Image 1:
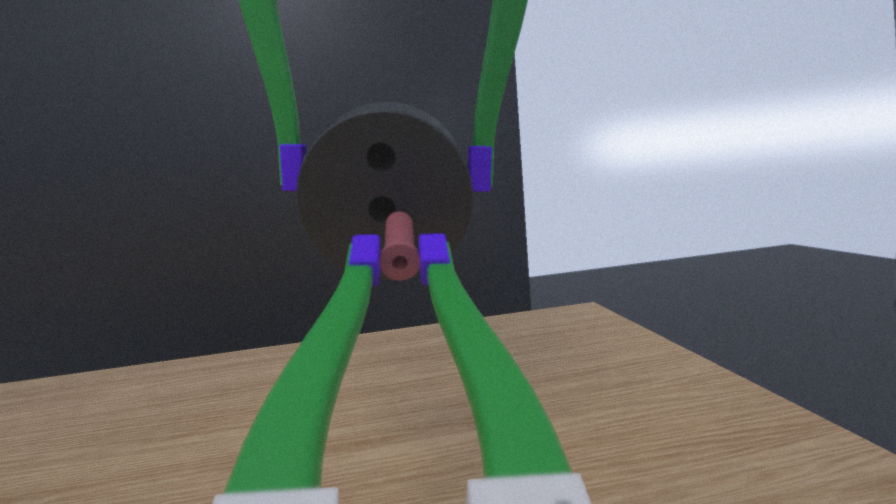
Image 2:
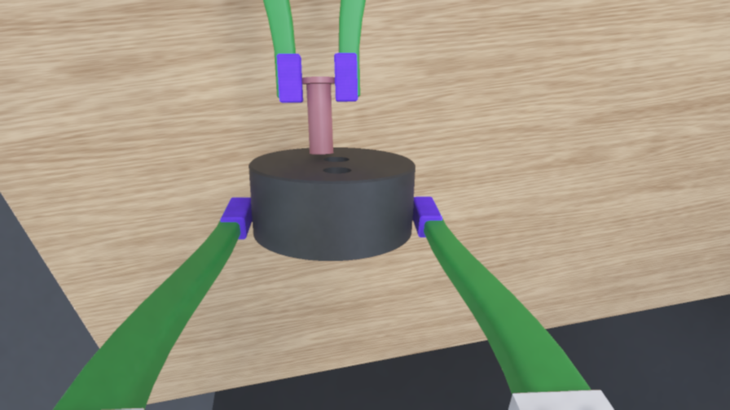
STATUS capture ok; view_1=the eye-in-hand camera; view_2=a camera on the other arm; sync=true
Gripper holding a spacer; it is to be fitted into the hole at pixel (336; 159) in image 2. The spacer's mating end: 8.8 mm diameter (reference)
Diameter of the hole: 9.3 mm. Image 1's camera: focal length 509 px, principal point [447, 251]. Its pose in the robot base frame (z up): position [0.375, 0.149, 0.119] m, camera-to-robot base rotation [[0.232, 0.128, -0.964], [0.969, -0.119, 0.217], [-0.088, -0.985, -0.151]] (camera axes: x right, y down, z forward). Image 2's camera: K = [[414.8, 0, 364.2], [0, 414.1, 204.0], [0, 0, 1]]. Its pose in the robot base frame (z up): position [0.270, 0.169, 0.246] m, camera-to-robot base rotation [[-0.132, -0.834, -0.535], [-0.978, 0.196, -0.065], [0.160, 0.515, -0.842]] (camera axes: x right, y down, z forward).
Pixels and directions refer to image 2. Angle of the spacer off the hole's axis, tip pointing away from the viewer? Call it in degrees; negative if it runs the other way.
-5.8
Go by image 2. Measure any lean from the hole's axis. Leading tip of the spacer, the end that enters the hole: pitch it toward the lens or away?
Away
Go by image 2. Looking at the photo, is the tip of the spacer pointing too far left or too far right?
It's pointing too far right.
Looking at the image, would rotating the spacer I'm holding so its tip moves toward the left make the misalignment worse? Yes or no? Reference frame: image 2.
No
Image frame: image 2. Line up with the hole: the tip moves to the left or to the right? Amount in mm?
6 mm right
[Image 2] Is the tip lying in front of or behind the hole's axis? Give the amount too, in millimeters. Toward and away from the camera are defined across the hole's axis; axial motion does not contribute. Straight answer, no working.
5 mm behind
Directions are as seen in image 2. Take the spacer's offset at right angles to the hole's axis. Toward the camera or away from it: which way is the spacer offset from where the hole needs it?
Away
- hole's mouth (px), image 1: [382, 209]
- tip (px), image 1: [399, 224]
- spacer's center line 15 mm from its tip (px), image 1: [399, 244]
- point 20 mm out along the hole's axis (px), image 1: [378, 229]
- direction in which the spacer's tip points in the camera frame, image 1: [-0.09, -0.46, 0.88]
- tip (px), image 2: [321, 153]
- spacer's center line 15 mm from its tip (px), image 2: [319, 111]
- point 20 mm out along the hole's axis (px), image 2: [336, 102]
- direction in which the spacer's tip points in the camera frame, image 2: [0.02, 0.98, 0.21]
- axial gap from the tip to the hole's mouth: 1 mm
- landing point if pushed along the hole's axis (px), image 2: [321, 156]
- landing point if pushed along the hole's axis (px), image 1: [399, 222]
